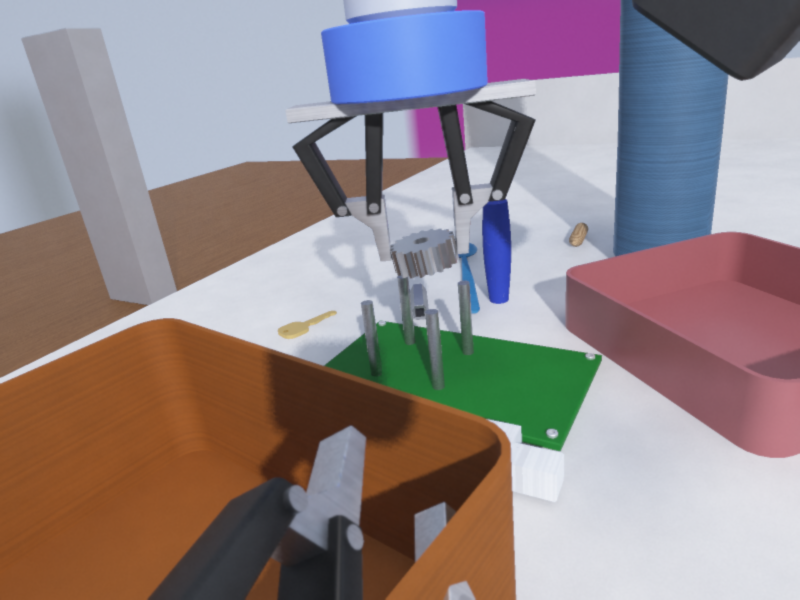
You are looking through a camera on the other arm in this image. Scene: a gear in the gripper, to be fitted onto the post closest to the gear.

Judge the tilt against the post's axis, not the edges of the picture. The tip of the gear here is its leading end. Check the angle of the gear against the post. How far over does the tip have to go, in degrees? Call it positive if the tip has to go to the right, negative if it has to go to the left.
-8°
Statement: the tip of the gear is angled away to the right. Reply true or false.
true
